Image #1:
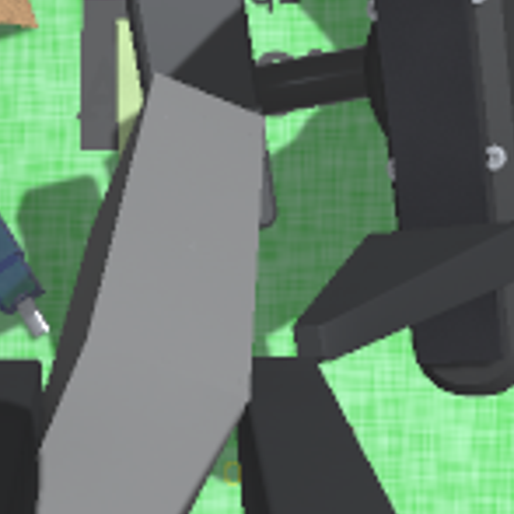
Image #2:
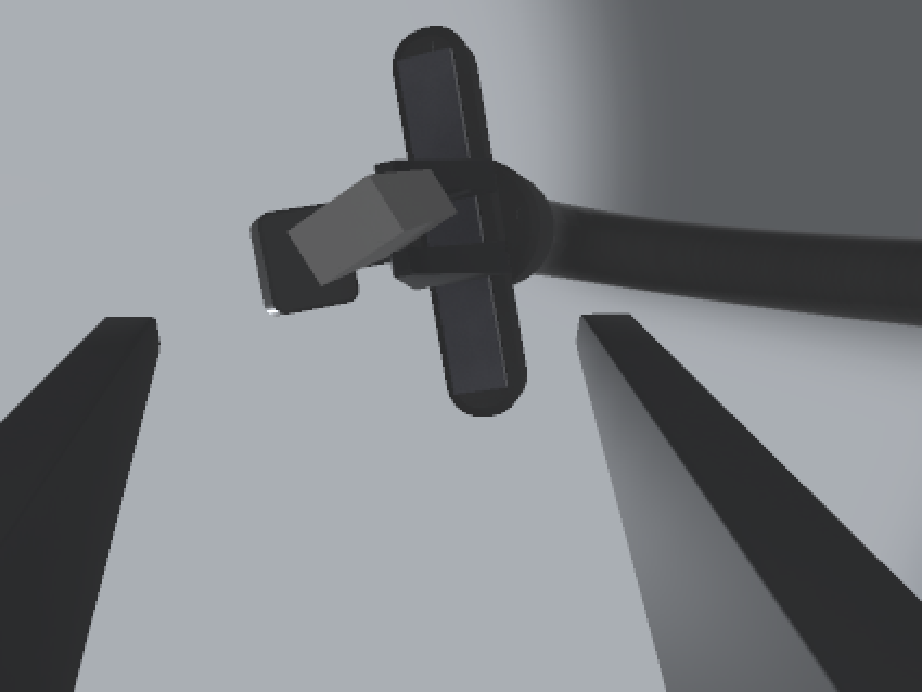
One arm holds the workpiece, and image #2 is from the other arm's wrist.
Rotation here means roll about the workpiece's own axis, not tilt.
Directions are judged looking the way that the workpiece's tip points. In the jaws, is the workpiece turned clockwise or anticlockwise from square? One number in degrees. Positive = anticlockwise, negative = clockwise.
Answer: -21
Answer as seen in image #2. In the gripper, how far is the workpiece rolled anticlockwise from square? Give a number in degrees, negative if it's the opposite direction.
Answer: +21
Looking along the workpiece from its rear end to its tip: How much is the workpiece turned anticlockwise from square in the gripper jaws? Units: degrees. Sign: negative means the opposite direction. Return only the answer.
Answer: -21
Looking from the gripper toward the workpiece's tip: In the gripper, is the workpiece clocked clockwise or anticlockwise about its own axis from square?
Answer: clockwise
